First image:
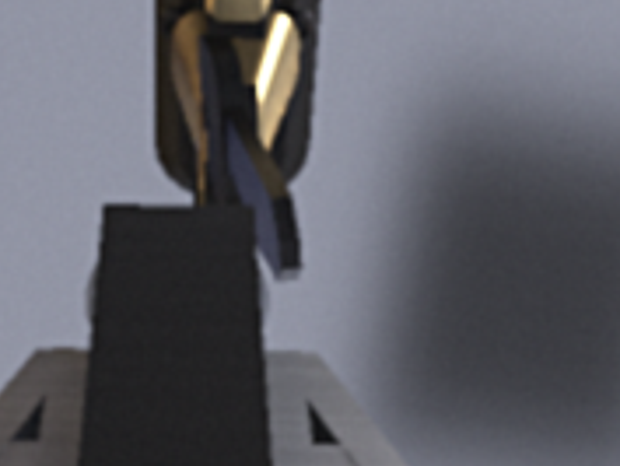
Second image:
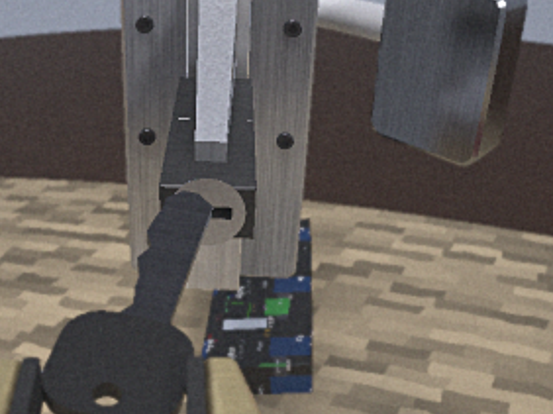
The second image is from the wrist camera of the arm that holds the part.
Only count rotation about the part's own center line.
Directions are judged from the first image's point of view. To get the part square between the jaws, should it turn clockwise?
yes

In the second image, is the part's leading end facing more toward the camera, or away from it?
away

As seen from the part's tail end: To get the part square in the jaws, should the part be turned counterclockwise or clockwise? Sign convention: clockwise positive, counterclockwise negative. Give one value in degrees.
-5
